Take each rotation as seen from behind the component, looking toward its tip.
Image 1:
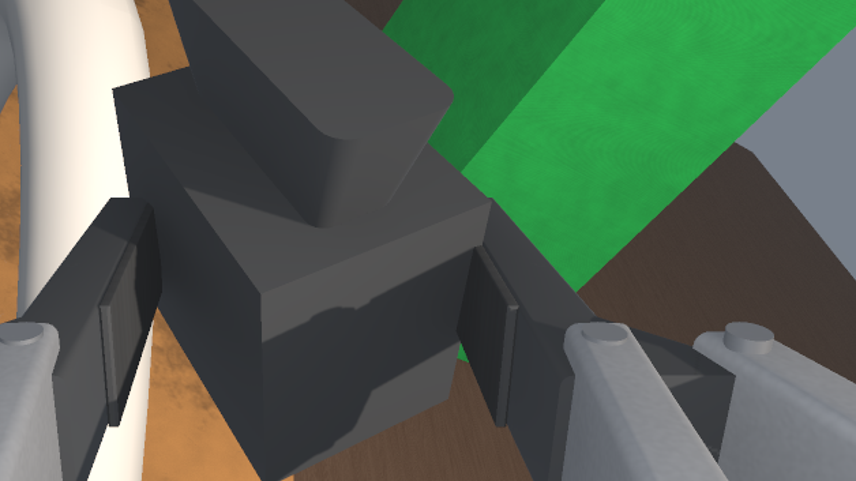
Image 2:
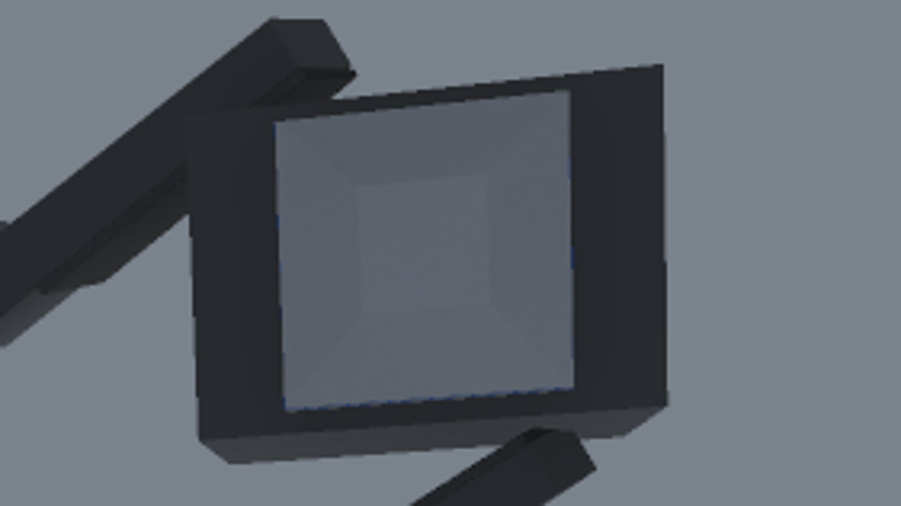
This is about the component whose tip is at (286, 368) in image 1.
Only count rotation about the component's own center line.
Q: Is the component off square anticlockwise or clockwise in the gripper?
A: anticlockwise

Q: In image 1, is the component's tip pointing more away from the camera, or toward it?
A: away
